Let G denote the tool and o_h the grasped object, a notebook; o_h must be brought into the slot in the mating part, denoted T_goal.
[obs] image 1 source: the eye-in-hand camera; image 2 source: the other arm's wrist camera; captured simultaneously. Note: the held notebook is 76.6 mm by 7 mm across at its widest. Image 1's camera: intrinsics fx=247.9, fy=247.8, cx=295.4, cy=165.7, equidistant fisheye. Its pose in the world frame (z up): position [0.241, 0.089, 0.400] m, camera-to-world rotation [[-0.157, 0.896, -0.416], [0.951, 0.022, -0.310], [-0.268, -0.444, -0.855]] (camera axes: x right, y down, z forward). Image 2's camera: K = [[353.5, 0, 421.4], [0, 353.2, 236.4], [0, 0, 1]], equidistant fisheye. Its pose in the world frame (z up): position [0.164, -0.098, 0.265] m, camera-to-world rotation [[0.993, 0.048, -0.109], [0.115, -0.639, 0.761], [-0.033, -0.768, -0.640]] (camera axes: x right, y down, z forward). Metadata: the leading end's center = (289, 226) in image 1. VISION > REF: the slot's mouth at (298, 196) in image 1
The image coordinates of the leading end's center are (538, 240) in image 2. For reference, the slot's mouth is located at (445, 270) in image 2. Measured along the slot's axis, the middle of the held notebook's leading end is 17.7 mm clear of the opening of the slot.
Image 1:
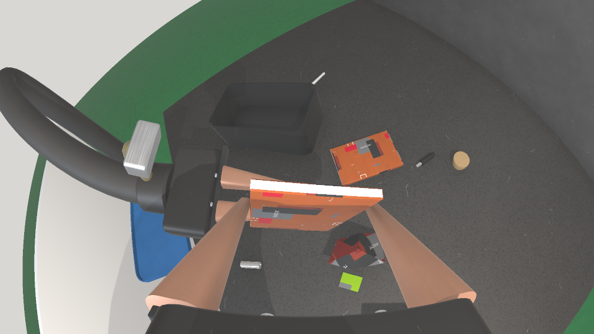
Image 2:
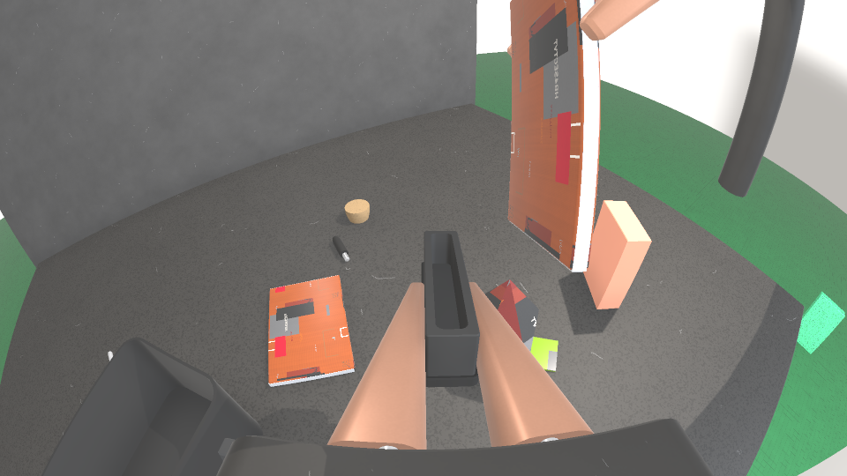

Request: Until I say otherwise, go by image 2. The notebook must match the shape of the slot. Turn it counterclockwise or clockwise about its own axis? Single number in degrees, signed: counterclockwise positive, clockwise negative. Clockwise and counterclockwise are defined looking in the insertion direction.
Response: -1
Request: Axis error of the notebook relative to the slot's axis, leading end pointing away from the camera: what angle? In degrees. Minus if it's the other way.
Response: -10
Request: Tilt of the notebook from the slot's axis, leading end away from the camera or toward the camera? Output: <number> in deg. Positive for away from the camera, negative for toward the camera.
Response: -10
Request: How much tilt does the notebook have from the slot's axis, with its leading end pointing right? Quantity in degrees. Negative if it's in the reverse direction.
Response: 2
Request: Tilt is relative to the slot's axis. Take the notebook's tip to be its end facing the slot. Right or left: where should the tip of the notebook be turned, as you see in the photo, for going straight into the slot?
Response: left
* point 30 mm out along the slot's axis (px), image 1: (299, 186)
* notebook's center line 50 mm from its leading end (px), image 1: (299, 215)
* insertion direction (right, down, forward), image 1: [-0.01, 0.42, 0.91]
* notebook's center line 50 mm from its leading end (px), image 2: (545, 114)
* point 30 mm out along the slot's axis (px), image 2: (447, 204)
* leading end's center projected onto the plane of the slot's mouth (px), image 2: (533, 278)
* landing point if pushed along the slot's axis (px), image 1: (290, 229)
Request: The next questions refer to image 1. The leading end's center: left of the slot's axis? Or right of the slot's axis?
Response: left
